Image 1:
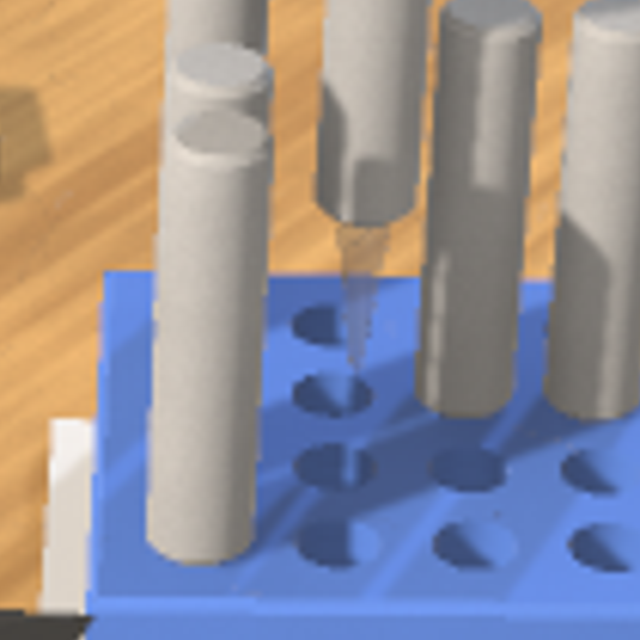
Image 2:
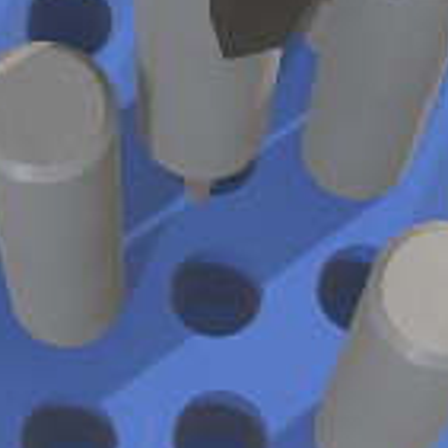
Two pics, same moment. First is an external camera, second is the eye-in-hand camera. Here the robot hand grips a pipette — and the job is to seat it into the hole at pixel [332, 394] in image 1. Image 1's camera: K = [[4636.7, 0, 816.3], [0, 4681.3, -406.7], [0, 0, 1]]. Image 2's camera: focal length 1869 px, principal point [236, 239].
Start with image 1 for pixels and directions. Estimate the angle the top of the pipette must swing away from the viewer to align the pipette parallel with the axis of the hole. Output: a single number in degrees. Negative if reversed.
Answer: 0
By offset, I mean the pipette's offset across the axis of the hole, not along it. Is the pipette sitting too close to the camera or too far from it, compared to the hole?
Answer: Too close
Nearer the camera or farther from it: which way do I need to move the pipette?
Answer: Farther from it.
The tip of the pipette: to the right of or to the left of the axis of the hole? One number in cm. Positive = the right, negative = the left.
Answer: +0.24
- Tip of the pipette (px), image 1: [355, 367]
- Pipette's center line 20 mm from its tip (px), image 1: [365, 214]
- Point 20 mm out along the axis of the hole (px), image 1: [342, 244]
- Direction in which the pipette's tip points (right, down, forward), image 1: [-0.09, 0.92, 0.37]
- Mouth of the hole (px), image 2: [216, 291]
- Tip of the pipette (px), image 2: [197, 200]
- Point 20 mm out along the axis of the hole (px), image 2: [223, 230]
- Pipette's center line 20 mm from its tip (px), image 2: [202, 126]
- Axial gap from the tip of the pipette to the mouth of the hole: 0.81 cm
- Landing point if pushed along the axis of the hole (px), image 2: [195, 225]
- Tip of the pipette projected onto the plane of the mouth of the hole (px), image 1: [351, 428]
